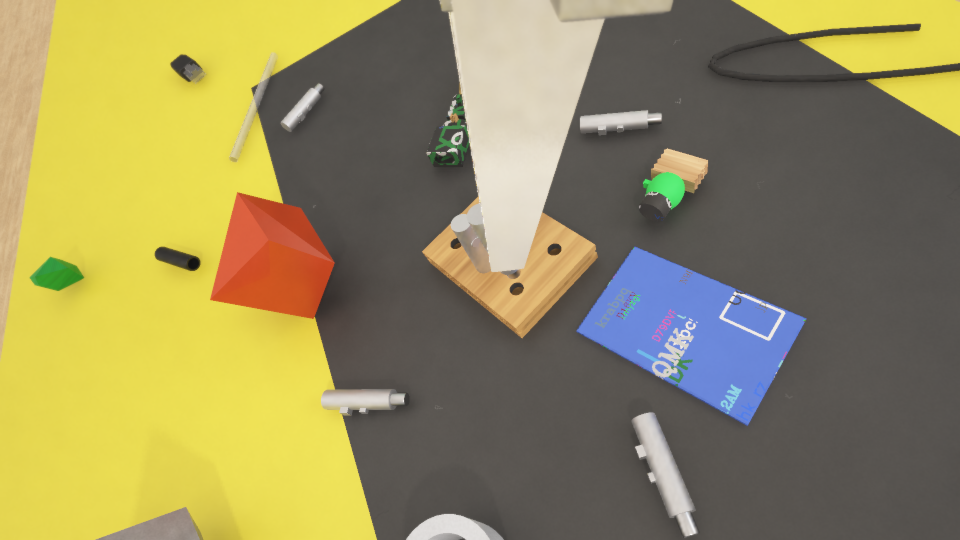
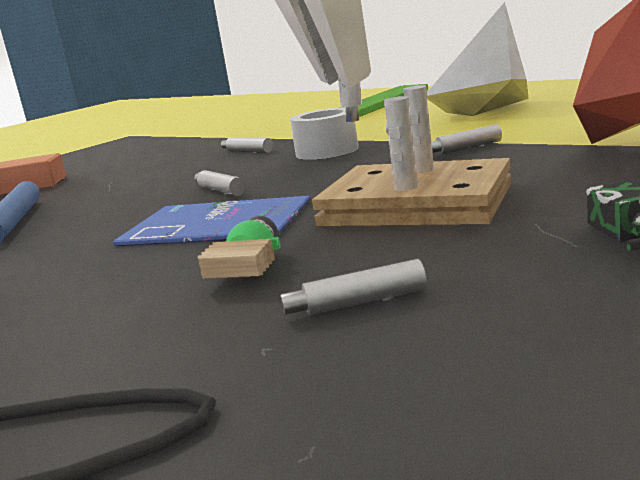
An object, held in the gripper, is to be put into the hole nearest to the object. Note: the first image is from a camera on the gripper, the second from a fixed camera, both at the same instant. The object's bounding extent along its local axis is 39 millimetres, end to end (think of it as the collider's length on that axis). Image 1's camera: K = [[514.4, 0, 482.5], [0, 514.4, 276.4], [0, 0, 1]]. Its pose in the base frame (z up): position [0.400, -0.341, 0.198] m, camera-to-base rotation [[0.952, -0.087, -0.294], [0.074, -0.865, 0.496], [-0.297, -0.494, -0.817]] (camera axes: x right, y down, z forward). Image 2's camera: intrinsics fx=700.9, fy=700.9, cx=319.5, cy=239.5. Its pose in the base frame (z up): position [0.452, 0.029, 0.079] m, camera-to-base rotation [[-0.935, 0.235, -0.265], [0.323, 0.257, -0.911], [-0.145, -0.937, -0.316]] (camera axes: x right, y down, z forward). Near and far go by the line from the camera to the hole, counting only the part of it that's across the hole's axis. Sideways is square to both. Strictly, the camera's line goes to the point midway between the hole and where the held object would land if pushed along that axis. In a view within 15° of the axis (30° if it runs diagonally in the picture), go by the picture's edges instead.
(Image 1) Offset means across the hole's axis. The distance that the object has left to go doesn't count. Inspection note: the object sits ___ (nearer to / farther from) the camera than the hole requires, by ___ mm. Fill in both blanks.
Nearer to, 6.8 mm

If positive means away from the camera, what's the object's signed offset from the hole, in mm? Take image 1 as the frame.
-6.8 mm

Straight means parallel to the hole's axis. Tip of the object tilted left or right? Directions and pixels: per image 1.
Right

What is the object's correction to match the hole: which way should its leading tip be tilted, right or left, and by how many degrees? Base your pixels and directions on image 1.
Left, 2 degrees

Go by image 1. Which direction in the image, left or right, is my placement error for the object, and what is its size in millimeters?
Right, 1.9 mm

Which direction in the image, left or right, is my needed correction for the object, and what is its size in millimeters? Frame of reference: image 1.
Left, 1.9 mm

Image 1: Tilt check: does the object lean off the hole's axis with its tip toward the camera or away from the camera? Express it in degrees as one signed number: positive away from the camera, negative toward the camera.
-1
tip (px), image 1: (514, 273)
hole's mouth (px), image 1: (516, 288)
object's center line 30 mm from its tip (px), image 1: (488, 229)
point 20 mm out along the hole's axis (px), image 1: (504, 265)
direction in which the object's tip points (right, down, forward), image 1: [0.34, 0.49, 0.80]
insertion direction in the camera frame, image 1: [0.30, 0.49, 0.82]
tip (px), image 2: (352, 120)
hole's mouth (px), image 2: (374, 172)
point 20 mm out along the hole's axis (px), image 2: (368, 124)
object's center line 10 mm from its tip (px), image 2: (350, 96)
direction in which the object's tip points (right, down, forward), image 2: [0.10, 0.95, 0.30]
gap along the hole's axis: 0.0218 m
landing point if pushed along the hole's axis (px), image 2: (359, 172)
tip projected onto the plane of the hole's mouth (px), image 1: (526, 299)
